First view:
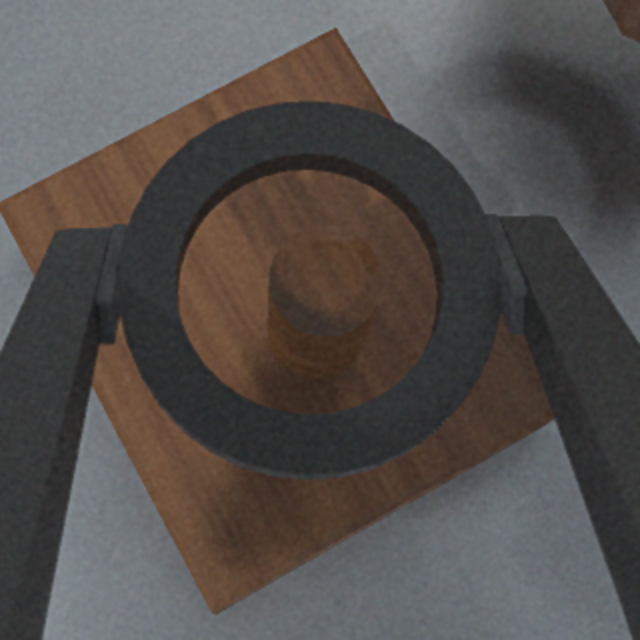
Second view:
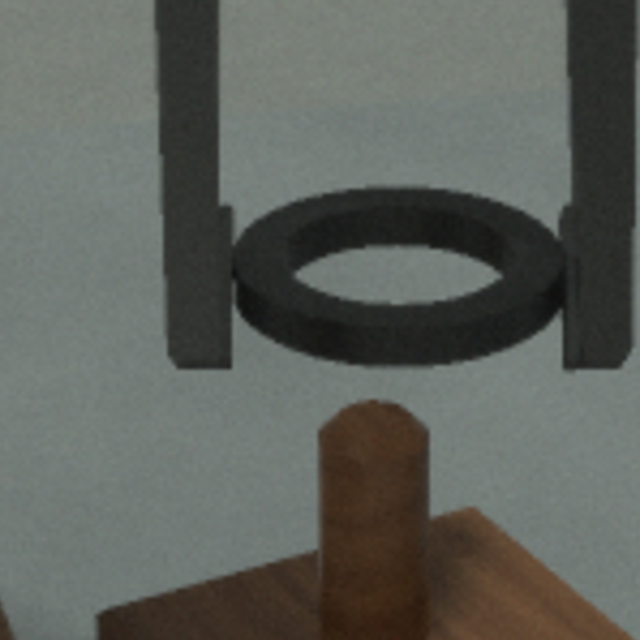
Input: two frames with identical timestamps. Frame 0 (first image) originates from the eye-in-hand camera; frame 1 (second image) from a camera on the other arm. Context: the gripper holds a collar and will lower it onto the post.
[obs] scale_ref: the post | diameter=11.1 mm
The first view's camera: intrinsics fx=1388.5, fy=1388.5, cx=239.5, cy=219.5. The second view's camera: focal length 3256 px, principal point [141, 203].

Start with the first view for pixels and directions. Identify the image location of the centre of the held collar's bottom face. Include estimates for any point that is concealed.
[307, 292]

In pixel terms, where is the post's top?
[326, 275]

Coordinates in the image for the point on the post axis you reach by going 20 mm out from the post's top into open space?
[338, 215]

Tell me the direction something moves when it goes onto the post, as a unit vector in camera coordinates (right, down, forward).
[0.01, 0.28, 0.96]

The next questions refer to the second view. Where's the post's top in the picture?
[374, 417]

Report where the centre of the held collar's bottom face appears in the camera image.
[397, 294]

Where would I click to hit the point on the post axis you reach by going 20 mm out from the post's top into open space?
[374, 233]

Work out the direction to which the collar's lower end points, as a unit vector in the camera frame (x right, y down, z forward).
[0.03, 0.91, 0.41]

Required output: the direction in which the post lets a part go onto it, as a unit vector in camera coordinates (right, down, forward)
[0.03, 0.91, 0.41]

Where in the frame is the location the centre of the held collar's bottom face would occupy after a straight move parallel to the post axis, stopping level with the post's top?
[396, 396]

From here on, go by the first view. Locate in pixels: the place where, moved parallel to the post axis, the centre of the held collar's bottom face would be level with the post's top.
[303, 320]

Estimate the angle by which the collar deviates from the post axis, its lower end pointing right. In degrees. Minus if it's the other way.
-0.2

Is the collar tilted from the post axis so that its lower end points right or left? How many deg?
left, 0.2°

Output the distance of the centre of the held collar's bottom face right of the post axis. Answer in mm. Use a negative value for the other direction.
-2

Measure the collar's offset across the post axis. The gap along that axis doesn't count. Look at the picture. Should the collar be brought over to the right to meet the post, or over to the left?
right

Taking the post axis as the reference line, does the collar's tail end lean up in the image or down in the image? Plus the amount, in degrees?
down, 0.1°

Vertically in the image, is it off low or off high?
Low

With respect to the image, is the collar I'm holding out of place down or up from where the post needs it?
down
